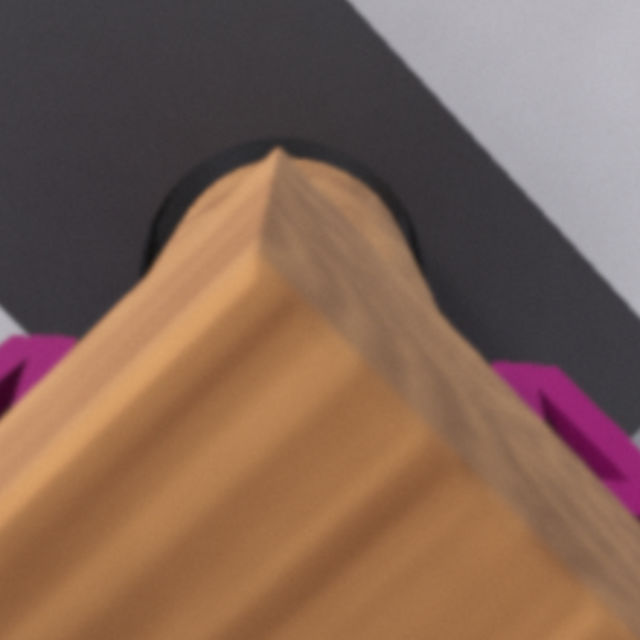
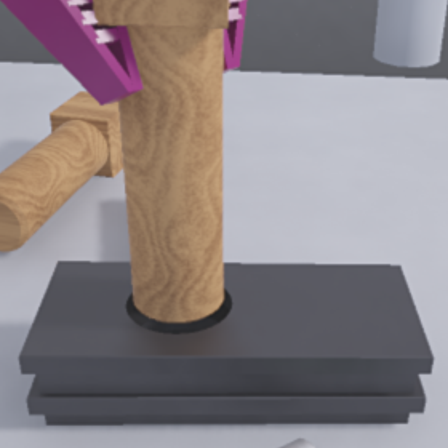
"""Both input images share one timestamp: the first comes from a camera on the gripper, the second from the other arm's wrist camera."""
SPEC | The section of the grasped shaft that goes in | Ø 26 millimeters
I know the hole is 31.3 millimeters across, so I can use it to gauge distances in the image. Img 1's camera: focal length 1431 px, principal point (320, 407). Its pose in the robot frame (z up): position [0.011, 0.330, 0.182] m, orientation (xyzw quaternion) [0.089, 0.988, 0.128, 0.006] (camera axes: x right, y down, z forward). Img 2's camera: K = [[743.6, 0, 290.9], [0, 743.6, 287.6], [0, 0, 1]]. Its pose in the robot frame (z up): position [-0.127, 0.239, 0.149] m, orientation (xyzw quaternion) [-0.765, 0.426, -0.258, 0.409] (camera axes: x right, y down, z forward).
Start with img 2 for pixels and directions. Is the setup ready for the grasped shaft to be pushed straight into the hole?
Yes. It's lined up and straight, so guide it straight in.
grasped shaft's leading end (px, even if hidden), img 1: (289, 277)
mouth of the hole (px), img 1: (282, 282)
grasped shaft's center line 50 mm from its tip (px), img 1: (283, 388)
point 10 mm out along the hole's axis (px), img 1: (280, 298)
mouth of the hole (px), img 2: (179, 303)
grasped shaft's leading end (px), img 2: (179, 302)
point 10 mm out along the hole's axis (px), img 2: (178, 274)
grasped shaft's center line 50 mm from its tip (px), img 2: (172, 140)
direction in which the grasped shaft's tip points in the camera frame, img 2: [-0.05, 0.85, 0.53]
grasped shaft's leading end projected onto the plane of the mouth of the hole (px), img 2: (179, 305)
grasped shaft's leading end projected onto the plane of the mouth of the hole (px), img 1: (289, 275)
